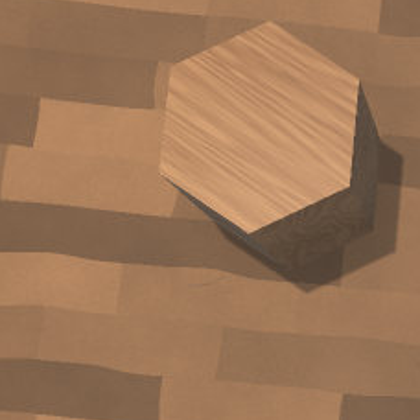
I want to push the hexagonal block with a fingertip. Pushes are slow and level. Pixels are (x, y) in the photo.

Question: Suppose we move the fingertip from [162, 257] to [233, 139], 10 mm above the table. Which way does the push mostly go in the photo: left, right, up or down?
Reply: up

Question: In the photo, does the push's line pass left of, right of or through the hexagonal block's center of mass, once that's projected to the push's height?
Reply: Left of it

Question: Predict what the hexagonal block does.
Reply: It slides, and turns clockwise by about 35° (seen from above).
